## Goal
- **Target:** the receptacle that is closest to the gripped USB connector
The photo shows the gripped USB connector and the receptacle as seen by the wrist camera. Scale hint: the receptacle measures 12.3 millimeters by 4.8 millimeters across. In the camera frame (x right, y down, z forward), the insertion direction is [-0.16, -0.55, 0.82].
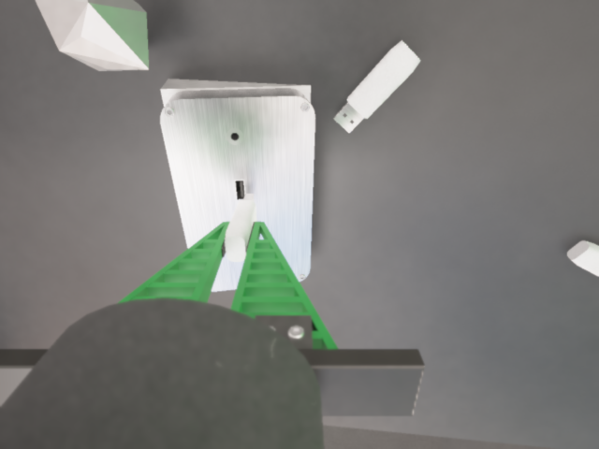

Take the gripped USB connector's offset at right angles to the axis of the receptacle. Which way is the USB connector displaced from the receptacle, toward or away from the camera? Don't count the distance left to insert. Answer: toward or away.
away
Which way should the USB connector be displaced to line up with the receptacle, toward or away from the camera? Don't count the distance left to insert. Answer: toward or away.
toward
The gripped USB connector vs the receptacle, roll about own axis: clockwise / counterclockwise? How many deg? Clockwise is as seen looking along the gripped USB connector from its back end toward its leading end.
0°
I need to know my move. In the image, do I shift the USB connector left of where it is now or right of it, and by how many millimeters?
Left of it, 5.1 mm
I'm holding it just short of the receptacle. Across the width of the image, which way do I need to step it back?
To the left.
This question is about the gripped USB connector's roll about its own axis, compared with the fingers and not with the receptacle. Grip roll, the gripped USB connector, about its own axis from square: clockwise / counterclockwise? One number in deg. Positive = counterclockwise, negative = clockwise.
0
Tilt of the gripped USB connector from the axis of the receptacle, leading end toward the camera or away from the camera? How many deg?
away, 6°
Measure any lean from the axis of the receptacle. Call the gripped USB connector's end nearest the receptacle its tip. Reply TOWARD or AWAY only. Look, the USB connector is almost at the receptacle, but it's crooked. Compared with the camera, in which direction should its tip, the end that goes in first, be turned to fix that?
TOWARD
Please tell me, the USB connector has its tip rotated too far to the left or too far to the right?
Too far to the right.
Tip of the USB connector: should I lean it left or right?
Left.
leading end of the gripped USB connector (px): [250, 203]
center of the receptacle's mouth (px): [240, 190]
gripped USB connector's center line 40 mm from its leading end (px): [238, 239]
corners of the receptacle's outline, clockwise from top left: [234, 180], [243, 180], [245, 199], [236, 200]
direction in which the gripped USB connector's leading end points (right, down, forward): [0.00, -0.46, 0.89]
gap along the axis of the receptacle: 0.75 cm
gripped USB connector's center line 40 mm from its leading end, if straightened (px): [253, 246]
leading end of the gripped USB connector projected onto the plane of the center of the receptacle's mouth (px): [249, 197]
